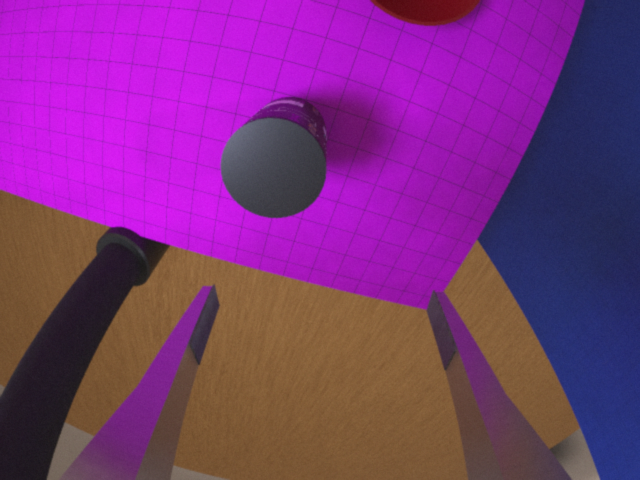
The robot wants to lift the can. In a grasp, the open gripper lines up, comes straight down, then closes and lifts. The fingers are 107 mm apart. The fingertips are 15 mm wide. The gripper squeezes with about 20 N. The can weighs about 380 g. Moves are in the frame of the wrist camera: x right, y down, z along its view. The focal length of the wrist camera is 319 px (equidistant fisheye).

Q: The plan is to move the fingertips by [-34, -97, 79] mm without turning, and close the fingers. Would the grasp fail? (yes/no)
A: no
